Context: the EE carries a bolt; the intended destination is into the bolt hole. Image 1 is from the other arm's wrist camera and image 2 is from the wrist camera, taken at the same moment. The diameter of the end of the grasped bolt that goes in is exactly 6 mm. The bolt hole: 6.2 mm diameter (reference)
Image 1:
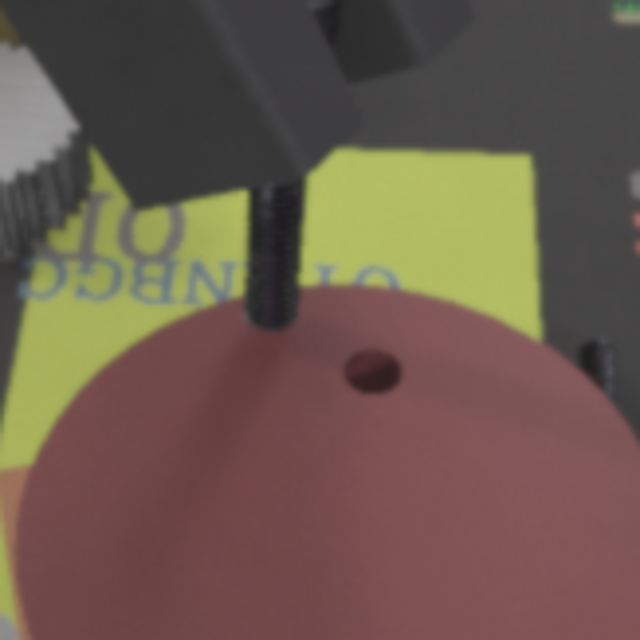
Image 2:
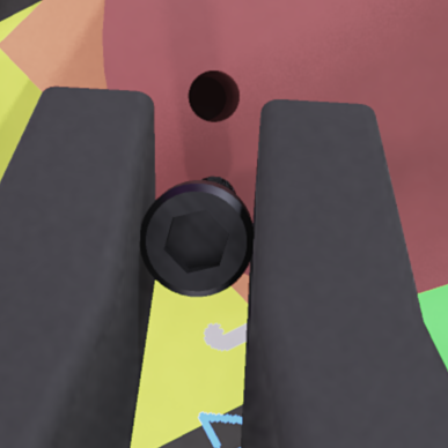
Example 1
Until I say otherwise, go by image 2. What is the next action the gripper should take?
Tilt the bolt's rear end 5° right, pivoting on its tip. Shift the bolt 12.4 mm up in the image. Then push it straight in.

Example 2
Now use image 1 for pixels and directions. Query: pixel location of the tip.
(270, 314)

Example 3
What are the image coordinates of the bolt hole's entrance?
(372, 371)

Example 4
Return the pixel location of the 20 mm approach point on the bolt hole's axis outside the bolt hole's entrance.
(381, 235)

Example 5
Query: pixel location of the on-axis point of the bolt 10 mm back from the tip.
(274, 242)

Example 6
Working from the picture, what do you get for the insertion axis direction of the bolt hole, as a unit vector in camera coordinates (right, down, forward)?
[0.02, 0.58, 0.81]

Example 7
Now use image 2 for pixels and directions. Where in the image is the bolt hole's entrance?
(214, 96)

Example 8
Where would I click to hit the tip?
(213, 200)

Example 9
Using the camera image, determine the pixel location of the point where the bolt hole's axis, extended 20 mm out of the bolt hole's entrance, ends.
(225, 93)

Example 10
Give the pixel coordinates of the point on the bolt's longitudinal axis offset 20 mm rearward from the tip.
(206, 216)

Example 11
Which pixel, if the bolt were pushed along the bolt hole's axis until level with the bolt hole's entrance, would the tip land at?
(212, 199)

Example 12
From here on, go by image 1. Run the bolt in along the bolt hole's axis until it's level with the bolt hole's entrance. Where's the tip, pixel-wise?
(271, 325)

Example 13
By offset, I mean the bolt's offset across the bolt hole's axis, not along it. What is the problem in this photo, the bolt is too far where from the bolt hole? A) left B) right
A

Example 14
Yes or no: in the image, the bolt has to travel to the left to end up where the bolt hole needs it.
No

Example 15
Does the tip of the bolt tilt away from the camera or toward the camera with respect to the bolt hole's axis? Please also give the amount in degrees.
4° toward

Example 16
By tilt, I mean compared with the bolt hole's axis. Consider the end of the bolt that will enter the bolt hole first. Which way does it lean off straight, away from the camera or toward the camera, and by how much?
Toward the camera, 4°
